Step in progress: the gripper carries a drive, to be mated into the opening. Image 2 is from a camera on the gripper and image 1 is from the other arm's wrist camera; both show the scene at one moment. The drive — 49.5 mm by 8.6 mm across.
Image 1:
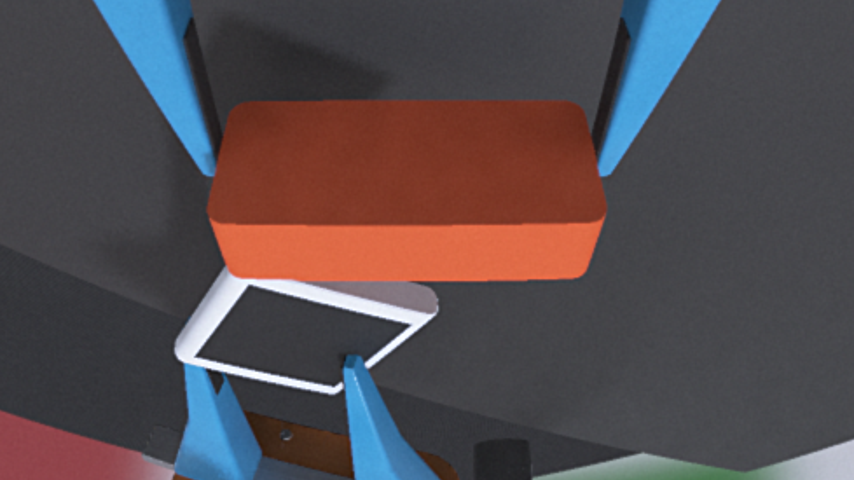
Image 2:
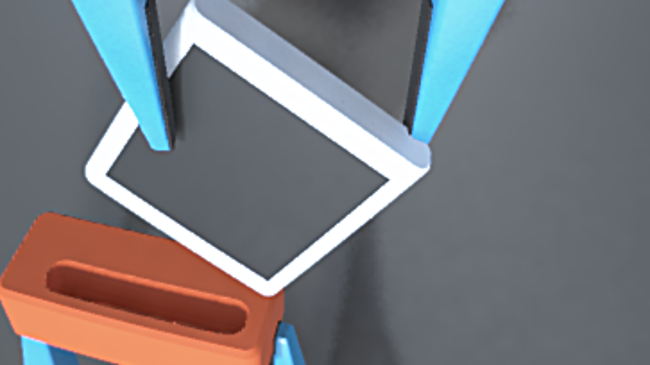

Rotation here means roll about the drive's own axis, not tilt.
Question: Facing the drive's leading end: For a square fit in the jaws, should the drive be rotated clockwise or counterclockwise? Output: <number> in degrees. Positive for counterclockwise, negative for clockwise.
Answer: -19
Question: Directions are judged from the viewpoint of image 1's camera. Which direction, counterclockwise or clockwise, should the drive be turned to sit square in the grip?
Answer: Clockwise
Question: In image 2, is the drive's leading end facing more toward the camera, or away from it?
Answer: Away
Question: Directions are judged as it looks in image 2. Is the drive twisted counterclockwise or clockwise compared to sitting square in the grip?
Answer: Clockwise
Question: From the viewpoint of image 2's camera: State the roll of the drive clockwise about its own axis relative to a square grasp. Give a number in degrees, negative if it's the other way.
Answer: 19
